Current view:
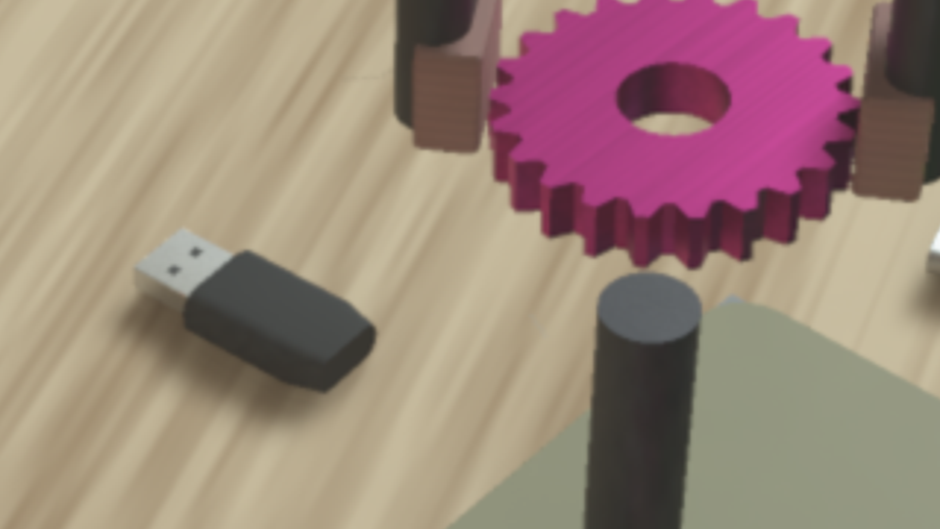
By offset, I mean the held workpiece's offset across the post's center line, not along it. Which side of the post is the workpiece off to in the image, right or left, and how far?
Right, 1.2 mm
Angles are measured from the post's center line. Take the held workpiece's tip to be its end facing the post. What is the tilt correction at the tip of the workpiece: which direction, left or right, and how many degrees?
Left, 2°
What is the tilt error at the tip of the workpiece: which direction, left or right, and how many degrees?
Right, 2°
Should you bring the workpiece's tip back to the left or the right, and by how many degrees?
The left, 2°
